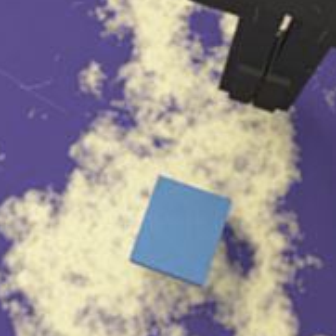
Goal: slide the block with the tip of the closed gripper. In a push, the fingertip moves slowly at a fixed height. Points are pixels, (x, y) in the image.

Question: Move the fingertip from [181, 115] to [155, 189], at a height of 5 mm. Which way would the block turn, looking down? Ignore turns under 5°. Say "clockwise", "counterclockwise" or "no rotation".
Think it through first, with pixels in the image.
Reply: In the image, it goes mostly down.
The center of mass is at [180, 231].
The push's line passes left of the center of mass.
Pushing down, left of the center of mass, turns it counterclockwise.
Answer: counterclockwise
